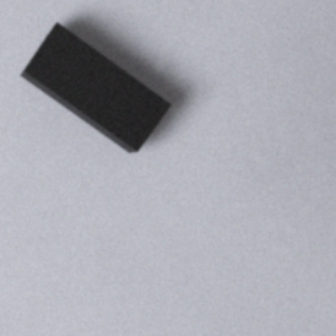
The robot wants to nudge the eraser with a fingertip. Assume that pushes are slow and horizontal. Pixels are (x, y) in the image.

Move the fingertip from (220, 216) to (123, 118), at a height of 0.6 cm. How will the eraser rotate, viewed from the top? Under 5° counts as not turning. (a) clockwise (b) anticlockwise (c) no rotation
c
